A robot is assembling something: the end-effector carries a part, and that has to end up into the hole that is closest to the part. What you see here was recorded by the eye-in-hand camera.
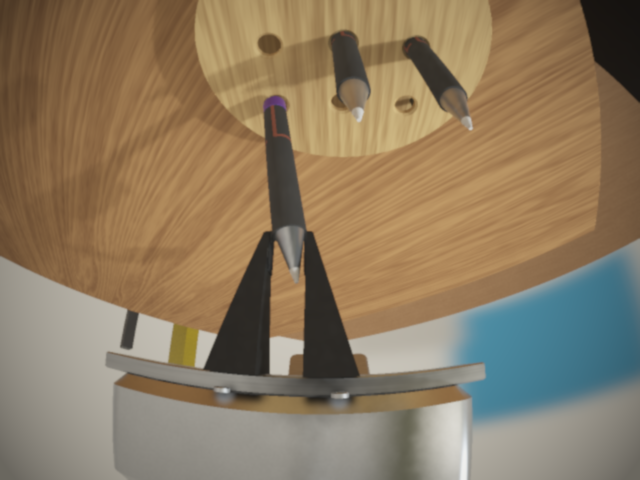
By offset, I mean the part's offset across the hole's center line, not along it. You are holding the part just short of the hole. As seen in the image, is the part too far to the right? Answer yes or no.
No
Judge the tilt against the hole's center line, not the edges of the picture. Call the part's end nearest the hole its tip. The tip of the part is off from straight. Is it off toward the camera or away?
away
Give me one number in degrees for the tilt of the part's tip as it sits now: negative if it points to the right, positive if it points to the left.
+9.4°
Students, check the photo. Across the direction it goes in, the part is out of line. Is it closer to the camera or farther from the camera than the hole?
Closer
